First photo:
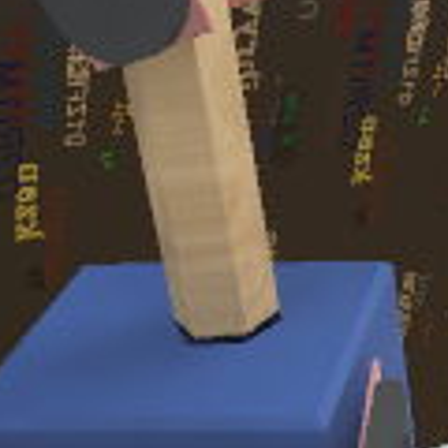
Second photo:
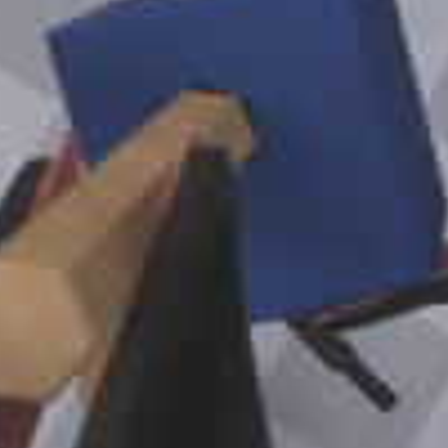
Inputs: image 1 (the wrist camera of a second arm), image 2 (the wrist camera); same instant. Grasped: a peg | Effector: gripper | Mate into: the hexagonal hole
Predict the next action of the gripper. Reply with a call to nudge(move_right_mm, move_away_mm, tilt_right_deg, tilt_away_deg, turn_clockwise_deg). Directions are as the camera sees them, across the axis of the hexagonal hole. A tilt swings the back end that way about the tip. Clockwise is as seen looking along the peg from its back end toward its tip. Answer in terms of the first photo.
nudge(0.0, 0.0, 0, 0, 8)
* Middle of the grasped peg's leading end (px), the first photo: (227, 315)
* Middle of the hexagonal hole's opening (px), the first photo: (228, 319)
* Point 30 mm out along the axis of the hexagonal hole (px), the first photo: (182, 78)
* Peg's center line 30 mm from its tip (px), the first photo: (181, 73)
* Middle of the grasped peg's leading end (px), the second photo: (208, 136)
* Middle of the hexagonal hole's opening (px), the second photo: (208, 135)
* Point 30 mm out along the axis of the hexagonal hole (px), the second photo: (155, 190)
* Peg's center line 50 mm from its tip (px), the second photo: (107, 240)
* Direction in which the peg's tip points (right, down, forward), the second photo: [-0.01, -0.17, 0.99]
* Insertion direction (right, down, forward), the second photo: [-0.01, -0.17, 0.99]
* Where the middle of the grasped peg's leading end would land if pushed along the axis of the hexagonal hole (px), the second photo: (209, 135)
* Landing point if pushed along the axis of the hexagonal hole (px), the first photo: (228, 320)
